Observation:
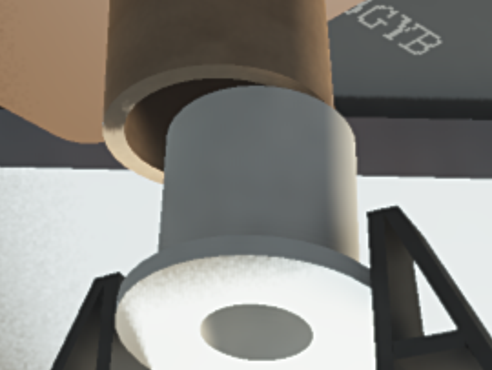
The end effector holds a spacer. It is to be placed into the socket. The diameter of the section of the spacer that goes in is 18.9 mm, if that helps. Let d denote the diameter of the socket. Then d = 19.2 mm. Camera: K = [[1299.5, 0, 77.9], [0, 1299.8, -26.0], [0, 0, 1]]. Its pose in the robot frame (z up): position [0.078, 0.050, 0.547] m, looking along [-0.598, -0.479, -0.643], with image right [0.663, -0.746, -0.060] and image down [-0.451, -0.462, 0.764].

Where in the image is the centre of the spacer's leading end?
[260, 145]
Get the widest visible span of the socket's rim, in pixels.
189 px
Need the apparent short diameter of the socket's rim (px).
103 px
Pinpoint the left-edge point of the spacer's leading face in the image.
[167, 142]
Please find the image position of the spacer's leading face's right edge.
[354, 148]
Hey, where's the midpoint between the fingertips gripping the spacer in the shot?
[252, 258]
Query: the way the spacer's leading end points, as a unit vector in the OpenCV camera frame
[0.11, -0.71, 0.69]
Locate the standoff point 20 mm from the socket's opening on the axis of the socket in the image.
[219, 316]
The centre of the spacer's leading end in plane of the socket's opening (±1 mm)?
Yes
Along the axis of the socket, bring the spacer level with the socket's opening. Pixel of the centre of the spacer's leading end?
[259, 137]
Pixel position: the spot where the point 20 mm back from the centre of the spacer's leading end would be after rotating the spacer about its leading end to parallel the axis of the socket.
[266, 330]
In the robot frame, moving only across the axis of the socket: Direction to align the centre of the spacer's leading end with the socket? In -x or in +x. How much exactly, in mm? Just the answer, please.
-x, 3 mm
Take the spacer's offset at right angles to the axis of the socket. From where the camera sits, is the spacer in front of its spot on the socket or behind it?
behind
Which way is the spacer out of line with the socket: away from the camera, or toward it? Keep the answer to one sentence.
It is out of line away from the camera.
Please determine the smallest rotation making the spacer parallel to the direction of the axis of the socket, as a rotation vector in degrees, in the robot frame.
[5, -1, 0]
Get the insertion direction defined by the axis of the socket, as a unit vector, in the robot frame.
[0.00, 0.00, -1.00]
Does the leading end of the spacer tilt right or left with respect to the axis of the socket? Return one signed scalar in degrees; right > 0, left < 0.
3
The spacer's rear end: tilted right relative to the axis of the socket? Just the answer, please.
No
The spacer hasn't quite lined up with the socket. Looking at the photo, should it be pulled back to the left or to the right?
It should be pulled back to the left.
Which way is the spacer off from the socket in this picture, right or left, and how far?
Right, 4 mm
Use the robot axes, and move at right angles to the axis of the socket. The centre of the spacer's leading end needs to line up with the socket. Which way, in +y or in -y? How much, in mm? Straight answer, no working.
+y, 3 mm
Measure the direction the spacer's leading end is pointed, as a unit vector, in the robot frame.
[-0.02, -0.09, -1.00]
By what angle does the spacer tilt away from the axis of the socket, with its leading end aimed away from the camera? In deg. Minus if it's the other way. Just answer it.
4
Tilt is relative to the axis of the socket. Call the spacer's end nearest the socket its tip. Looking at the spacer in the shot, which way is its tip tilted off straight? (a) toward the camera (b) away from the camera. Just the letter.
b
